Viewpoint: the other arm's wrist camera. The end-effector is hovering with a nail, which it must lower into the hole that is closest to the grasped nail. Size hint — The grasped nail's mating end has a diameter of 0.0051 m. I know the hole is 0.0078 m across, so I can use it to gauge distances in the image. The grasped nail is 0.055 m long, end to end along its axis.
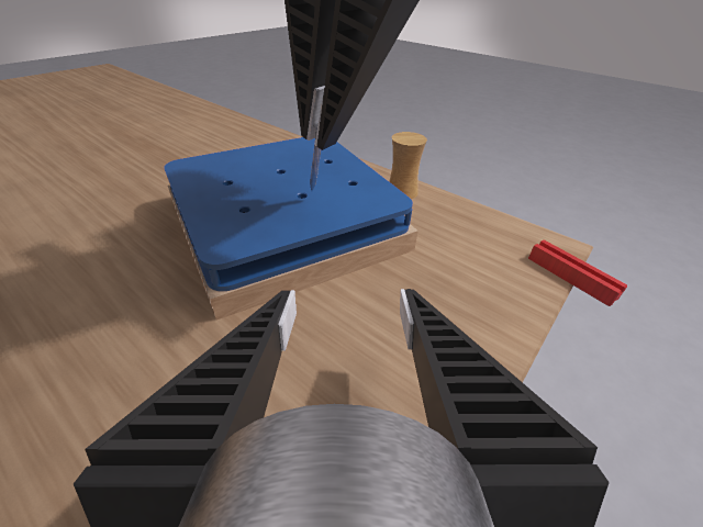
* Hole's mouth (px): (301, 195)
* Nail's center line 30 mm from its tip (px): (316, 157)
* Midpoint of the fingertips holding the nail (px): (318, 140)
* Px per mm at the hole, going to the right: 1.3
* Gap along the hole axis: 8 mm
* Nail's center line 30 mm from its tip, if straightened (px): (310, 153)
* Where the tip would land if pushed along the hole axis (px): (312, 200)
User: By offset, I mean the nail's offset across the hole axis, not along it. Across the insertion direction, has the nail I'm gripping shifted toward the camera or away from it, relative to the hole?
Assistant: It has shifted toward the camera.
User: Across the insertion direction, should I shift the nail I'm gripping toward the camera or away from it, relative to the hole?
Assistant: I should shift it away from the camera.
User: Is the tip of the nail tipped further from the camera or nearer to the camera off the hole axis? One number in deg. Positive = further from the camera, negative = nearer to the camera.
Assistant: 9
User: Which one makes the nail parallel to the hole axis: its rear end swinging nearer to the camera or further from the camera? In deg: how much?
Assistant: Further, 9°
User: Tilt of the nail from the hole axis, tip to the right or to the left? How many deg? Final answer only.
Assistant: Left, 8°
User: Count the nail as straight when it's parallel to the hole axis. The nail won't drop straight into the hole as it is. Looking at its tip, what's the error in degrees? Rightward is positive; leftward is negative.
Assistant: -8°
